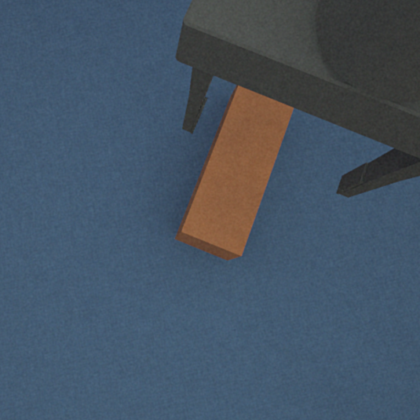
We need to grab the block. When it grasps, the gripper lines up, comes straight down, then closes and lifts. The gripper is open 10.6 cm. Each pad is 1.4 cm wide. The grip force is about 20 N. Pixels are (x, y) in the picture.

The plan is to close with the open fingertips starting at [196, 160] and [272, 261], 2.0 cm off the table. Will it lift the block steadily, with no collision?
No.
